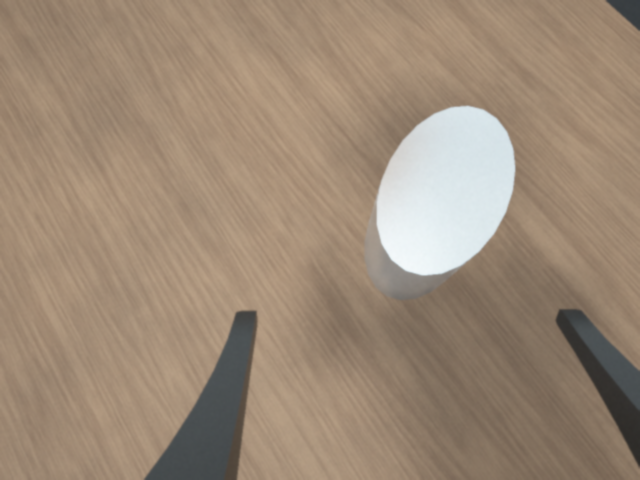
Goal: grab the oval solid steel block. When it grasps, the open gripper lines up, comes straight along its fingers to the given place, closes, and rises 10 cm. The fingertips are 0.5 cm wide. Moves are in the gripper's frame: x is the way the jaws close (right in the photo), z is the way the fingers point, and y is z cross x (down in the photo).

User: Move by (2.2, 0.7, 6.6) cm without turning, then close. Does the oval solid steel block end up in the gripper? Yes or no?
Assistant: Yes

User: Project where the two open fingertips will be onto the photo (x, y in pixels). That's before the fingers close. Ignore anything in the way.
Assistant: (335, 213) and (533, 212)
